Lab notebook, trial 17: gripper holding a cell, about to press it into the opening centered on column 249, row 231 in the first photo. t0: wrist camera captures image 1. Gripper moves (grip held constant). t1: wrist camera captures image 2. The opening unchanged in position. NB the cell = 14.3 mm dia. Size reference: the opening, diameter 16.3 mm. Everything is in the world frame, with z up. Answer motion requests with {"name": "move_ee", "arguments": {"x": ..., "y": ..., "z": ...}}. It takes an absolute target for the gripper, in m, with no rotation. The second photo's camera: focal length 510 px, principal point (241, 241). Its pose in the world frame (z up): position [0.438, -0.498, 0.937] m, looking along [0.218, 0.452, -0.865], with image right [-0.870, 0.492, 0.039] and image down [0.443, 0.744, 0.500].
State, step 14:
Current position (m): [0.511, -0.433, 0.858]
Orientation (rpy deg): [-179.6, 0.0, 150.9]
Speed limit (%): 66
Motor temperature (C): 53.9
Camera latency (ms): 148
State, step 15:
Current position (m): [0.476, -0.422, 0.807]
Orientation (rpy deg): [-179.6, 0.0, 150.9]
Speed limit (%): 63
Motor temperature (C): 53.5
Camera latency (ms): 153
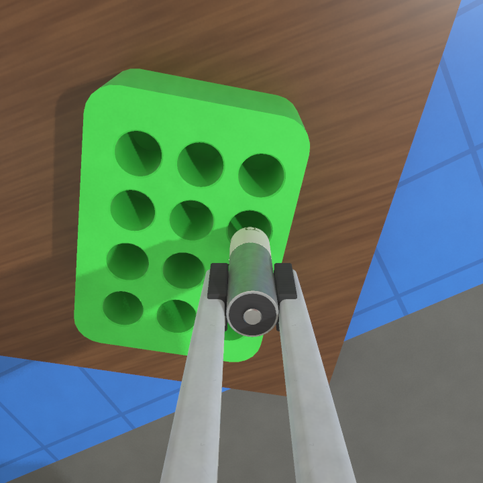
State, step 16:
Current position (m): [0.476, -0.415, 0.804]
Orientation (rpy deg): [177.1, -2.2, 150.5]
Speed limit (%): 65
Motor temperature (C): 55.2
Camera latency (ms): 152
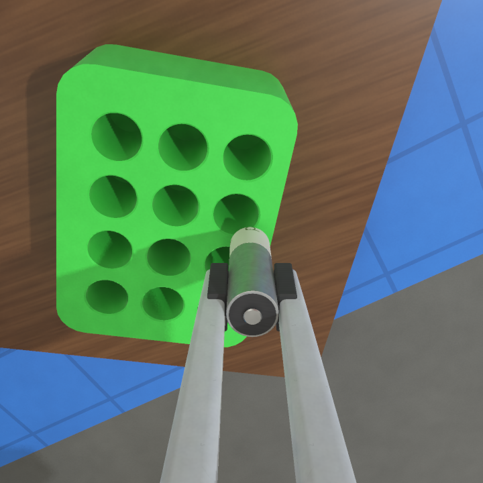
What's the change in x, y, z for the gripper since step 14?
[-0.035, 0.018, -0.054]
